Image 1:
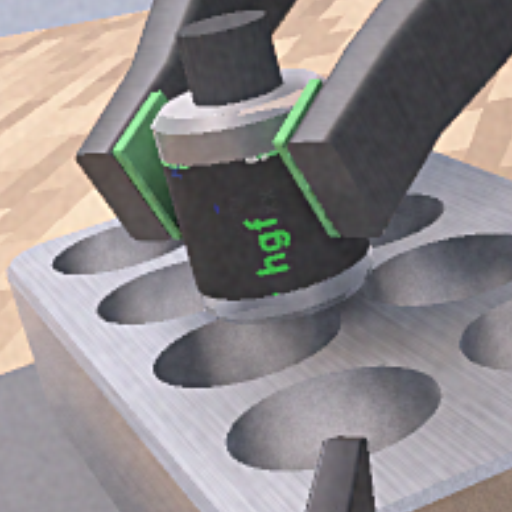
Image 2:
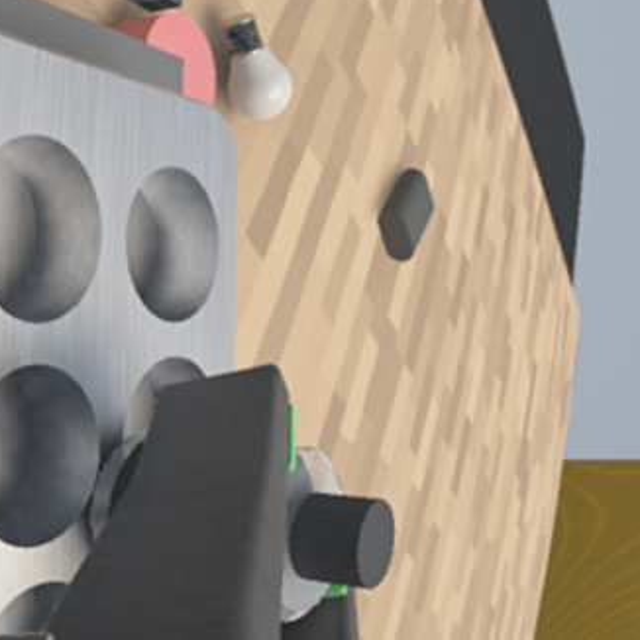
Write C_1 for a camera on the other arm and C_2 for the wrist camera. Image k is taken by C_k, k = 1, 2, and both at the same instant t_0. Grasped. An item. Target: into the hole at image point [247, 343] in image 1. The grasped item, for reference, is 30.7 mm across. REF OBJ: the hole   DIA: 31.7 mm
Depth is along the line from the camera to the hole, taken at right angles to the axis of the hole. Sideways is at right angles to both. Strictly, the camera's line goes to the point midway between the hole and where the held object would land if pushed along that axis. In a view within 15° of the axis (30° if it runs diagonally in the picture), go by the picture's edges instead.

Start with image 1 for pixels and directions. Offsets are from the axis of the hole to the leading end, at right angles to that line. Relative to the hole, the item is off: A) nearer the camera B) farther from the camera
B

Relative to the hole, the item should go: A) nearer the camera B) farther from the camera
A

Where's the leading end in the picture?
(290, 292)

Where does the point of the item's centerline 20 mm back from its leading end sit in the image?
(262, 185)

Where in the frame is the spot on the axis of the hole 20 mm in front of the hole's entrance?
(216, 231)

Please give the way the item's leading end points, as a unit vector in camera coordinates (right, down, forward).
[0.20, 0.92, 0.33]

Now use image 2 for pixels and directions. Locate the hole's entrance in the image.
(173, 433)

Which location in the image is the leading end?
(138, 506)

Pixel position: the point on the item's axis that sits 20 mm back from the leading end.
(227, 523)

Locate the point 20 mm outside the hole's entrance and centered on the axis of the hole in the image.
(259, 443)

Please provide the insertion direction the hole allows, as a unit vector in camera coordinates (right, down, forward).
[-0.88, 0.10, 0.47]

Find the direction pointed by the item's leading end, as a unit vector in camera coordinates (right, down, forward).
[-0.88, 0.10, 0.47]

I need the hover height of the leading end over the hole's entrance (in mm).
1.2 mm

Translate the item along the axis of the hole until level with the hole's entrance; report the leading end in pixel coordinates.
(133, 505)

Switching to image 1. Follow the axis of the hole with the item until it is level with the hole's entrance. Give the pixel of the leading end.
(292, 298)

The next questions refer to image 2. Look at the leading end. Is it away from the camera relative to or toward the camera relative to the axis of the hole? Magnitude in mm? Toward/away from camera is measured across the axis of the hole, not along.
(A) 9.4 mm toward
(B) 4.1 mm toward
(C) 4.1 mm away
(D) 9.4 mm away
A

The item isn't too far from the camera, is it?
No, it isn't.
